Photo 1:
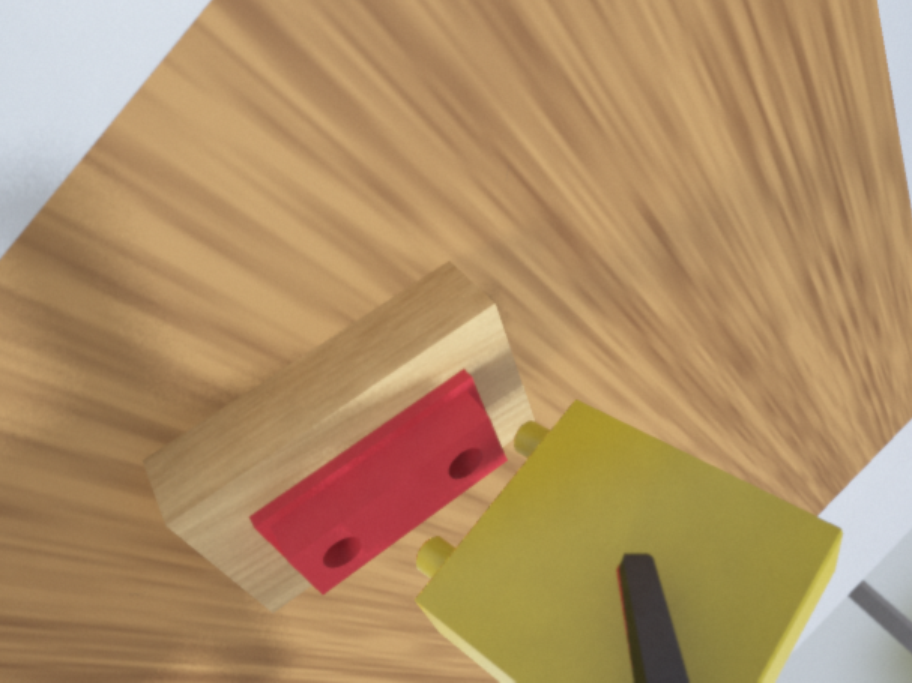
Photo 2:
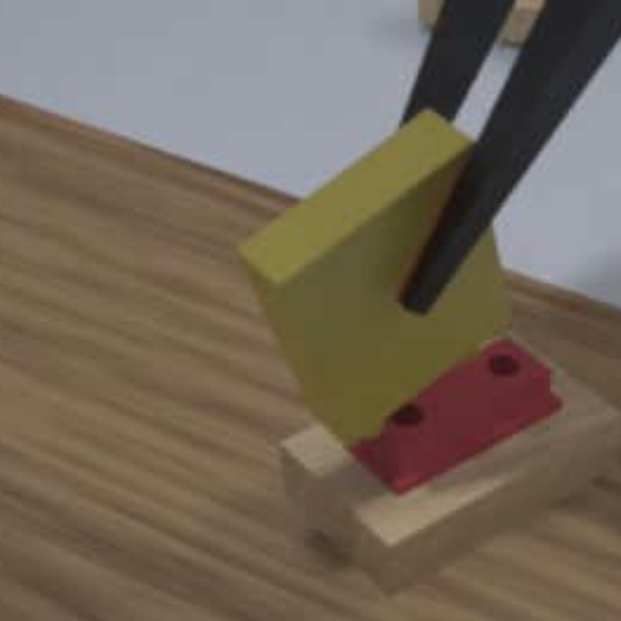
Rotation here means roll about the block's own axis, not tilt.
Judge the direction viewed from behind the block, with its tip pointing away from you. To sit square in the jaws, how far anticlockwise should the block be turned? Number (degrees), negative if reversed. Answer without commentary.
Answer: -12
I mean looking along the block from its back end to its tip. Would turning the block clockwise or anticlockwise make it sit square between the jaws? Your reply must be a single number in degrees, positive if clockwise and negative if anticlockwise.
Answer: 12
